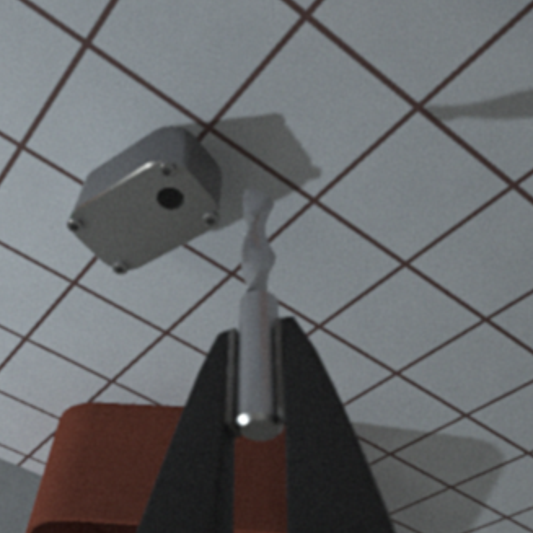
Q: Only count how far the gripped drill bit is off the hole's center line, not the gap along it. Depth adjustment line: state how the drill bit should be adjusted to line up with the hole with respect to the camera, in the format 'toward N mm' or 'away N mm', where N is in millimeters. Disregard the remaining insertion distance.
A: away 17 mm
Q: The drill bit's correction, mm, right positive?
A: -31 mm
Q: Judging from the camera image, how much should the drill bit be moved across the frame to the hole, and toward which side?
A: 31 mm toward the left
